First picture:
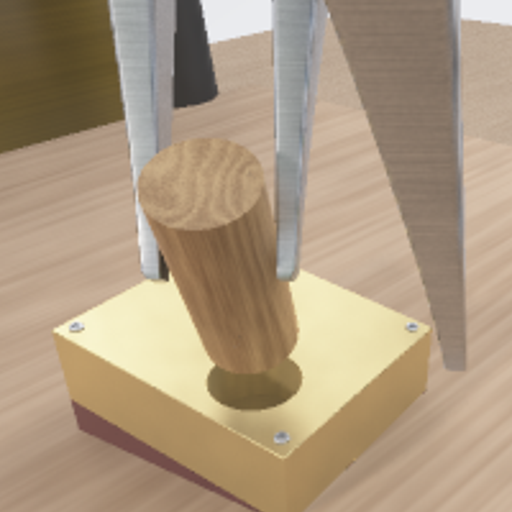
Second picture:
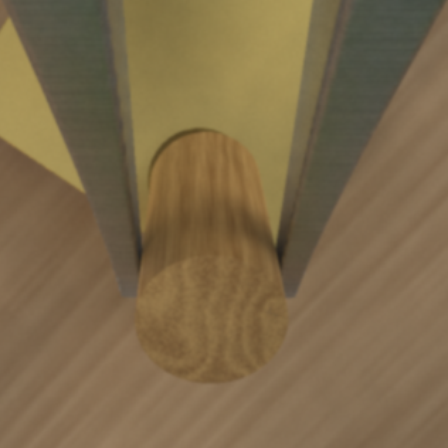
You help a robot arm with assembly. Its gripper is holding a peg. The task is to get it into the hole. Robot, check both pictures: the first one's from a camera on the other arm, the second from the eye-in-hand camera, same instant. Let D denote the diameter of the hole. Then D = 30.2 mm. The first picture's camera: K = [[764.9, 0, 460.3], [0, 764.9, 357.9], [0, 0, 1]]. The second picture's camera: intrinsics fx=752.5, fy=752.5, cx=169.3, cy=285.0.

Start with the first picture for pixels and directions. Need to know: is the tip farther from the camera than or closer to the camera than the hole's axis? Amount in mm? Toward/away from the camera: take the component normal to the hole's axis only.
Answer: 0.3 mm closer
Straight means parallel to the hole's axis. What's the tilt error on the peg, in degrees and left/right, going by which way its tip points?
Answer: 8° right
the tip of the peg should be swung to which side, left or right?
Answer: left
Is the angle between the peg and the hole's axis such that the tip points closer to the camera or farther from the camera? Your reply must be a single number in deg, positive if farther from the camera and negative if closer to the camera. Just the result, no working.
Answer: 20
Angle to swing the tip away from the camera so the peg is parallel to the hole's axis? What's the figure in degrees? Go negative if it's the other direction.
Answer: -20
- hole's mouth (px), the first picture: (255, 379)
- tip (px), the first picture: (251, 333)
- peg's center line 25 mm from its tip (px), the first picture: (235, 285)
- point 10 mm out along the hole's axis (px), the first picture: (253, 355)
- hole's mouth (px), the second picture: (199, 181)
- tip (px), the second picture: (205, 184)
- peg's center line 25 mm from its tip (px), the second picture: (207, 226)
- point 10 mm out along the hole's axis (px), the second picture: (202, 182)
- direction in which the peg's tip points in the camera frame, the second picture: [0.02, -0.51, 0.86]
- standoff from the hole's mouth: 18.8 mm
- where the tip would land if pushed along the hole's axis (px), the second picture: (199, 182)
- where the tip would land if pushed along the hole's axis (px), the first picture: (255, 379)
